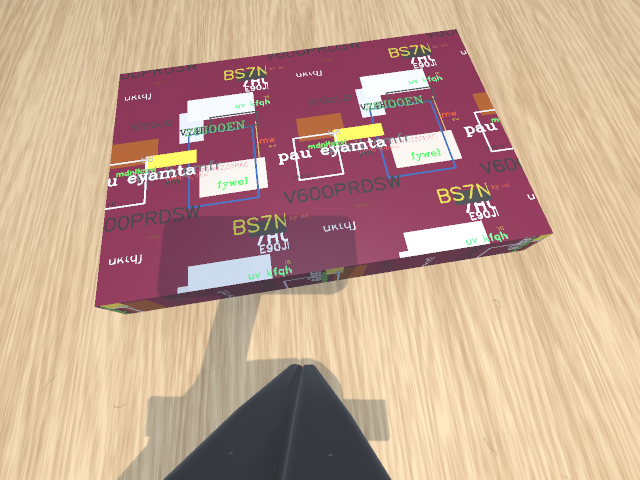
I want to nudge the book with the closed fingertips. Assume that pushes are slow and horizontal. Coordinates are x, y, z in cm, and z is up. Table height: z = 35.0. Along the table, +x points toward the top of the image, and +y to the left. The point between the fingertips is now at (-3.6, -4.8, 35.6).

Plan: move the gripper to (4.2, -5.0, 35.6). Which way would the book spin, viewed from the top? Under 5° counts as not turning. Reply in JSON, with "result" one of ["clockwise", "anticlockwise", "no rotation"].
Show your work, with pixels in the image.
The push goes from (302, 369) to (310, 195).
In the image, it goes mostly up.
The center of mass is at (309, 156). Projected to the push's height, it's at (309, 161).
The push's line passes through the center of mass.
Pushing up, through the center of mass, slides it with almost no turn.
Answer: {"result": "no rotation"}

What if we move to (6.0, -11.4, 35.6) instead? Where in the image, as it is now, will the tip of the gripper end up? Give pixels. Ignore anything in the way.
(437, 163)

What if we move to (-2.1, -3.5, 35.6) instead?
(271, 330)

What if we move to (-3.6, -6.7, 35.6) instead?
(352, 369)
